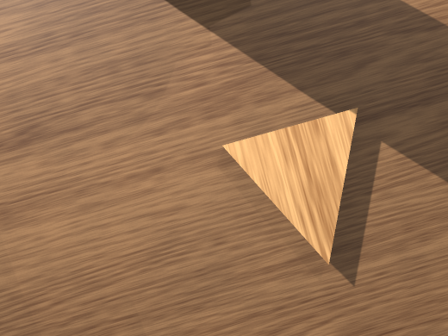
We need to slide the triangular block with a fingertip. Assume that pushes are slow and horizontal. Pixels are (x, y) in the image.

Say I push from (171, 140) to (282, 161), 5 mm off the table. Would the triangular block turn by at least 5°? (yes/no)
yes
